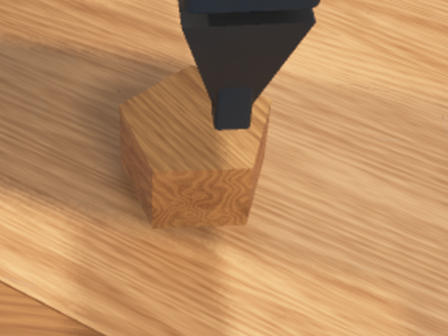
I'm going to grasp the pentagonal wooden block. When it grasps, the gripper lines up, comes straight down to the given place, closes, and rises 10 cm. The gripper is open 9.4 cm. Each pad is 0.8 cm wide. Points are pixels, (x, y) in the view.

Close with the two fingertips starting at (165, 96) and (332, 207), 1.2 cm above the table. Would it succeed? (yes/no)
yes
